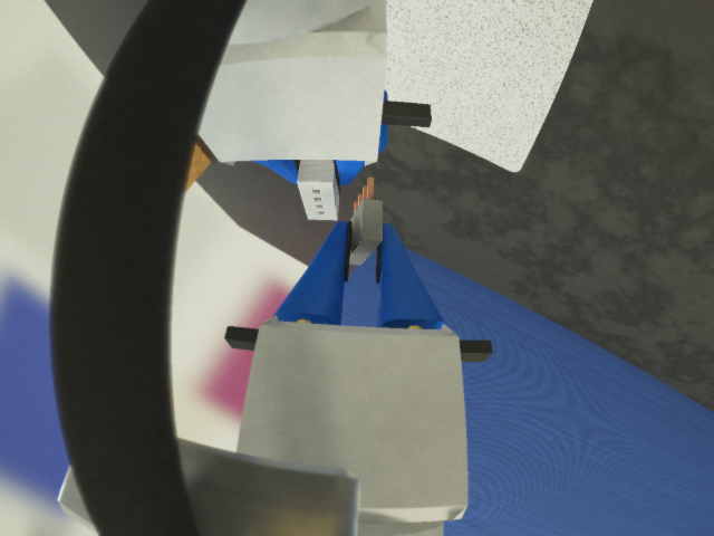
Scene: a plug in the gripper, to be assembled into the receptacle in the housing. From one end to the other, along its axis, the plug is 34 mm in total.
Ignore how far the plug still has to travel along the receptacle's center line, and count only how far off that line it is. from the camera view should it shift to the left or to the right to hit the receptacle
to the left
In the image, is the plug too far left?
No
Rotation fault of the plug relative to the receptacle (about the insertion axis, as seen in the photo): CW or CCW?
CW
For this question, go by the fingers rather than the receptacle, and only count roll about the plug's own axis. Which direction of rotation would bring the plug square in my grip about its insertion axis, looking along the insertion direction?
Counterclockwise
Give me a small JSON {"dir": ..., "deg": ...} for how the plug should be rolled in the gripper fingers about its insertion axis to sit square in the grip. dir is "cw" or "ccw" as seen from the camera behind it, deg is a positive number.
{"dir": "ccw", "deg": 15}
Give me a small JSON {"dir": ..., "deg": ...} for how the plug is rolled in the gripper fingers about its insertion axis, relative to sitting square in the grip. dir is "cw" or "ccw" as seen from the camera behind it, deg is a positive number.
{"dir": "cw", "deg": 15}
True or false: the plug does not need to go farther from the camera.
False
